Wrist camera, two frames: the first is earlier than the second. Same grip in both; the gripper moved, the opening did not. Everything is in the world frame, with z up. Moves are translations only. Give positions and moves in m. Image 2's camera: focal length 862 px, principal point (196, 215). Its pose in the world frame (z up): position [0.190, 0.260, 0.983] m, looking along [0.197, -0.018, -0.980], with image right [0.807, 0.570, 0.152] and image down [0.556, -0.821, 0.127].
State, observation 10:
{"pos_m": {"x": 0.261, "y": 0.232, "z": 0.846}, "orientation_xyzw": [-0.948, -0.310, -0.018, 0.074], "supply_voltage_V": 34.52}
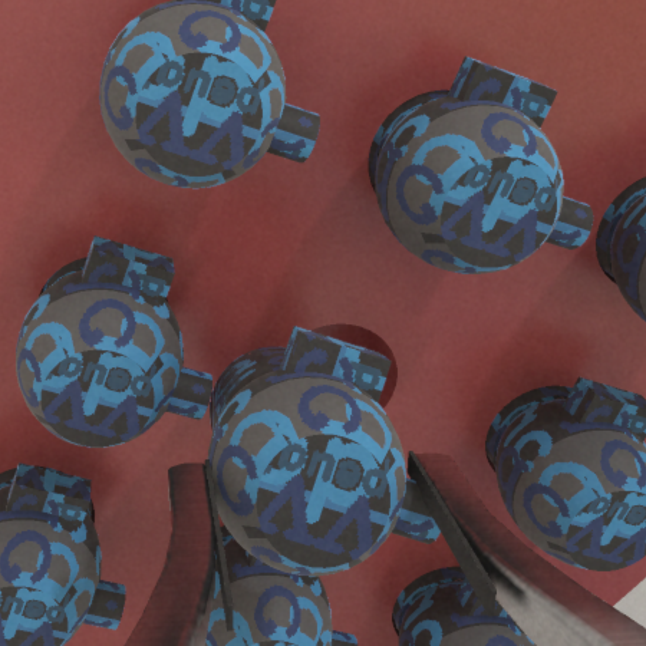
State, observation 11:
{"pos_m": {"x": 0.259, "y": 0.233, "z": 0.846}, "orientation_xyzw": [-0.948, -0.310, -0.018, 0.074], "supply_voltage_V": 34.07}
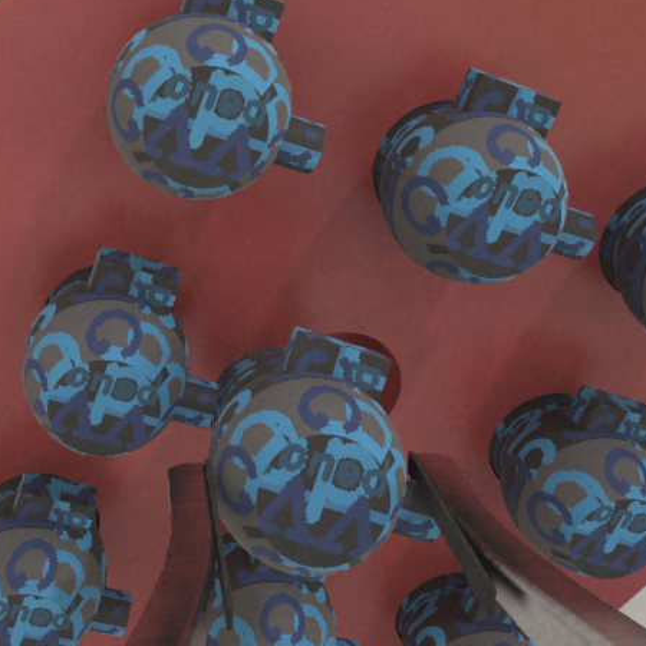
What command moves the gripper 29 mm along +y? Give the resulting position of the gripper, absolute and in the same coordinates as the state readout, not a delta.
{"x": 0.259, "y": 0.262, "z": 0.846}
